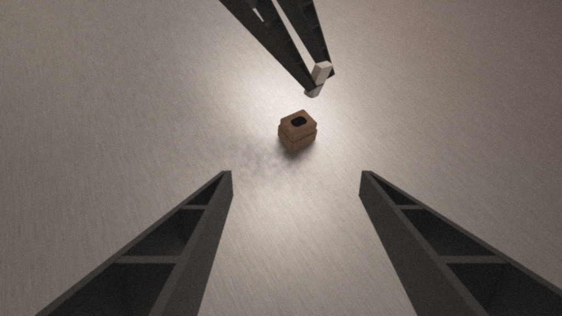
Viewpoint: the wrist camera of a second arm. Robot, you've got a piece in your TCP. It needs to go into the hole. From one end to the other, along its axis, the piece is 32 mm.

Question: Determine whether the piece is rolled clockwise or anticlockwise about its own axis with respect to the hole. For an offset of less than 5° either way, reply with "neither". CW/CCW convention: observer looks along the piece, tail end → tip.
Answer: anticlockwise
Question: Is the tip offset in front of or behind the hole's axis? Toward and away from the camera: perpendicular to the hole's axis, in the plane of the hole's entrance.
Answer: behind
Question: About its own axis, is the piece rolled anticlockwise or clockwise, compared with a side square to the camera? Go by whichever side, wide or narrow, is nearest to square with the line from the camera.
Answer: clockwise
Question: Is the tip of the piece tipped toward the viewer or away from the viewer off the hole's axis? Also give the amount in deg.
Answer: 13° toward
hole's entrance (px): (298, 121)
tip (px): (310, 94)
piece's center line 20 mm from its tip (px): (319, 75)
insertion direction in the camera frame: [-0.05, 0.58, 0.81]
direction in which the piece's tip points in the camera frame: [-0.32, 0.68, 0.66]
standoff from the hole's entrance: 29.7 mm
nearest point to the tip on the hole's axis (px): (301, 99)
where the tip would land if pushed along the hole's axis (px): (306, 115)
